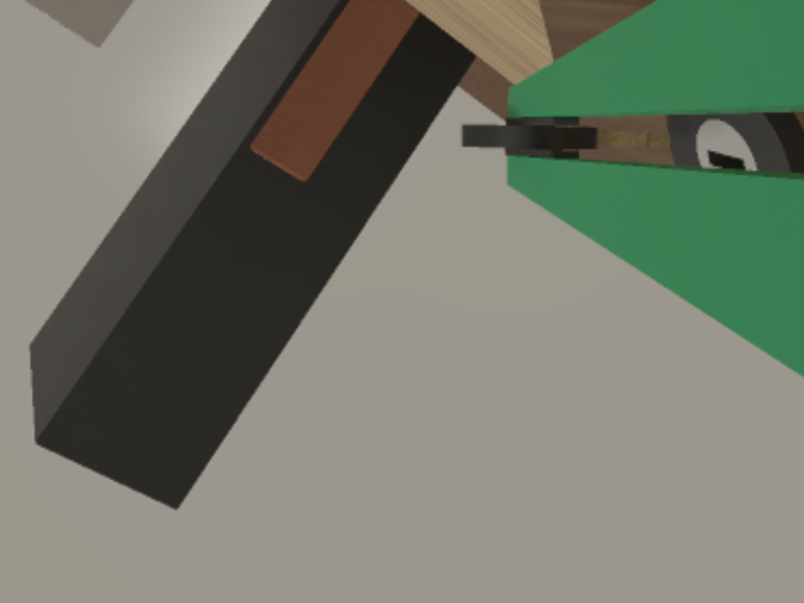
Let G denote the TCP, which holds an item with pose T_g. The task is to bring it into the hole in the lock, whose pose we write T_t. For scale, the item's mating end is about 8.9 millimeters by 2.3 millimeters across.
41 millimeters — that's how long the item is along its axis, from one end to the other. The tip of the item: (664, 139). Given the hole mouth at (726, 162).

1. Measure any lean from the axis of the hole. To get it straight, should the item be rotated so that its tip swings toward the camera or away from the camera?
Toward the camera

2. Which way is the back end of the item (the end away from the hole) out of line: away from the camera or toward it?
Toward it

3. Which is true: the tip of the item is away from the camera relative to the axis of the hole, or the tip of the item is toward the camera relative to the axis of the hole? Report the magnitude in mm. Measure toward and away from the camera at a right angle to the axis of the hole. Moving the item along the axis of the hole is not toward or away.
Away, 9.2 mm

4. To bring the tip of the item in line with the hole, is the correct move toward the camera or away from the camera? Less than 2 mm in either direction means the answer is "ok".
Toward

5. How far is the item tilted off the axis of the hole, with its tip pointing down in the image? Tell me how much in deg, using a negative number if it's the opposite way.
16

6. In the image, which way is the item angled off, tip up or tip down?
Tip down

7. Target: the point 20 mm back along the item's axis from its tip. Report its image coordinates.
(581, 138)

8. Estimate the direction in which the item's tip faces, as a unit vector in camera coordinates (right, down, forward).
[0.75, 0.02, 0.66]

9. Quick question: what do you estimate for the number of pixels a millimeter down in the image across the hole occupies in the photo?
6.1

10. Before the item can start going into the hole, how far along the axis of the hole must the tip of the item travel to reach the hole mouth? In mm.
3.3 mm

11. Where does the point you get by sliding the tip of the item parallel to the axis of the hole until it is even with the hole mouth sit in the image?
(679, 132)
